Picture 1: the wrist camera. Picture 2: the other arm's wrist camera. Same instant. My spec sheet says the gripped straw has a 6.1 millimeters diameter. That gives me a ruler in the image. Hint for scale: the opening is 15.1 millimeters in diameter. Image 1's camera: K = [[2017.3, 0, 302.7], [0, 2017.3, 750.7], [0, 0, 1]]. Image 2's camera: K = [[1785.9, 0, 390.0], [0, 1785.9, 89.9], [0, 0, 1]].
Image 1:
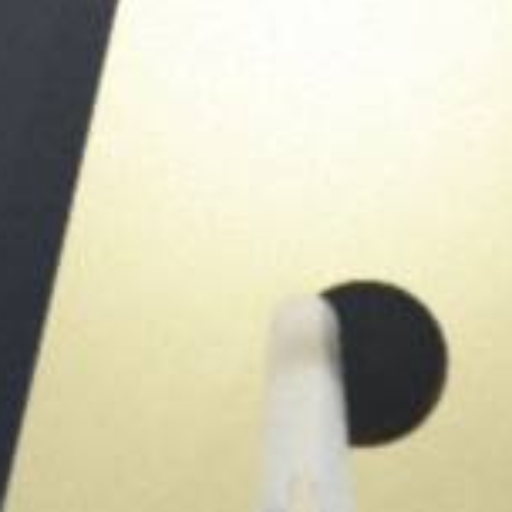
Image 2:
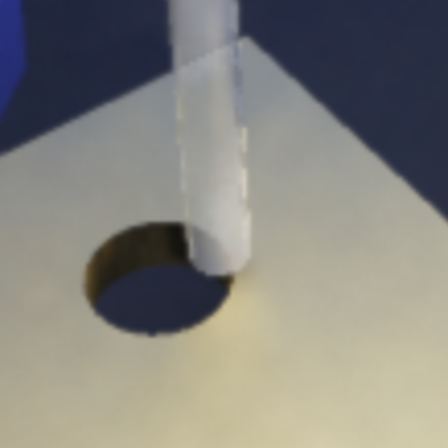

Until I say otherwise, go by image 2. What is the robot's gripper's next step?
Shift the gripped straw 0.62 cm to the left. Then guide it straight in.

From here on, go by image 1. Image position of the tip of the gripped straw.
(303, 328)

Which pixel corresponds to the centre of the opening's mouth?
(364, 364)

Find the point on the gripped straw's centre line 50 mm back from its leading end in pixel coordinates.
(303, 473)

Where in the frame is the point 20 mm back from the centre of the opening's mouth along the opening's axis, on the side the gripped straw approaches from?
(369, 416)

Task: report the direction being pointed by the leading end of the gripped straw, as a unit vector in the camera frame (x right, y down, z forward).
[0.00, -0.38, 0.92]

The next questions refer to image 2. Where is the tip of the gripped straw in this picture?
(219, 252)

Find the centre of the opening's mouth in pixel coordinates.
(158, 276)

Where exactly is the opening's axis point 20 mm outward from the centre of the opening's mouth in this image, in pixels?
(145, 136)

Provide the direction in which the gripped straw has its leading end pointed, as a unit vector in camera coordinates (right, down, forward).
[-0.02, 0.72, 0.69]

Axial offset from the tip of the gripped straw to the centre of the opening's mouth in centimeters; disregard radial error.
0.12 cm

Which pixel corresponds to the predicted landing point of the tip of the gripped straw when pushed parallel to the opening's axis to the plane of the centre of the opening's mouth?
(219, 260)

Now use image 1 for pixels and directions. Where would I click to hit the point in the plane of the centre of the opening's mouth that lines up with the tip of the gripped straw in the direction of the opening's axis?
(303, 325)
